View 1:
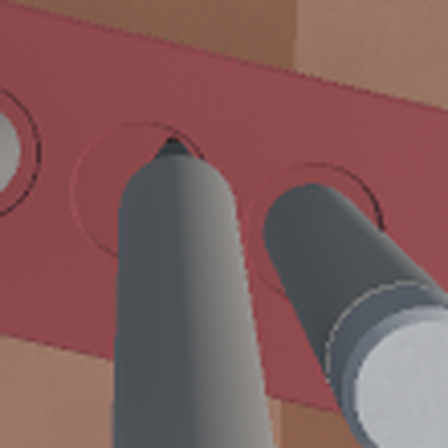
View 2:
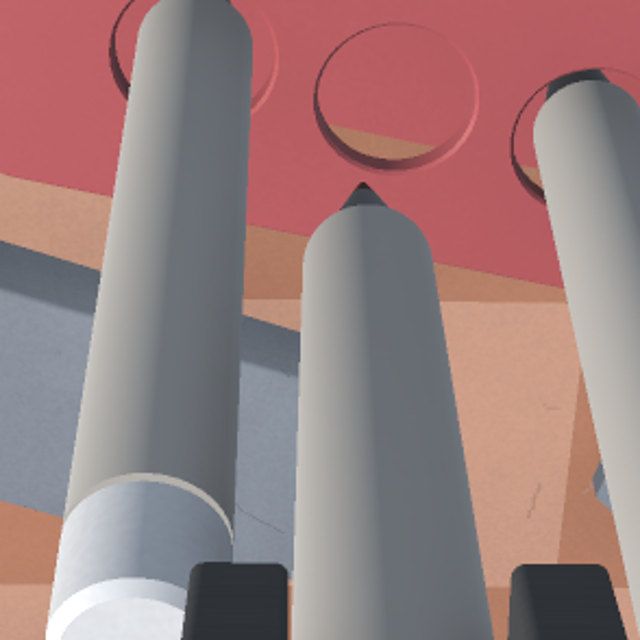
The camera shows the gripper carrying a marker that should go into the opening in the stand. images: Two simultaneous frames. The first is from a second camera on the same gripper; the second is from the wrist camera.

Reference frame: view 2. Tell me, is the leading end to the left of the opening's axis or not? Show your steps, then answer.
Leading end at (362, 187), opening at (396, 101)
Gap along the axis ≈ 7.0 mm
Pushed straight in, it lands at (361, 159)
Its miss has a component of 39.7 px to the left
Scale that way ≈ 8.56 px/mm
Offset = 39.7 / 8.56 = 4.6 mm
=> yes
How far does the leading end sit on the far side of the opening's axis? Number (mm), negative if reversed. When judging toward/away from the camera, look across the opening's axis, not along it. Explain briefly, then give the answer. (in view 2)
Leading end at (362, 187), opening at (396, 101)
Gap along the axis ≈ 7.0 mm
Pushed straight in, it lands at (361, 159)
Its miss has a component of 55.5 px further from the camera
Scale that way ≈ 7.79 px/mm
Offset = 55.5 / 7.79 = 7.1 mm
=> 7.1
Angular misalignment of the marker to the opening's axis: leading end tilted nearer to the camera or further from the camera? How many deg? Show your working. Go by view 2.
If it were straight, the marker would be seen about 28° from end-on
It's seen about 16° from end-on
Its back end leans 28 - 16 = 12° nearer to the camera, so its leading end points further from the camera
=> 12° further
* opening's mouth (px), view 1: (142, 193)
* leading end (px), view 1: (172, 140)
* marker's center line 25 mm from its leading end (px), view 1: (176, 200)
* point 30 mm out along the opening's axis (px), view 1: (139, 218)
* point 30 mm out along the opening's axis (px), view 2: (408, 228)
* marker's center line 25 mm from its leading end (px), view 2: (367, 254)
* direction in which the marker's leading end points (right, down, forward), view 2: [-0.02, -0.43, 0.90]
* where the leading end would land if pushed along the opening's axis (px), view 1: (172, 137)
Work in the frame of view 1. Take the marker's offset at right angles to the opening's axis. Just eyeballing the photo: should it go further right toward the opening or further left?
It should go further left.
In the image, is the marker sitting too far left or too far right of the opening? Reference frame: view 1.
Right
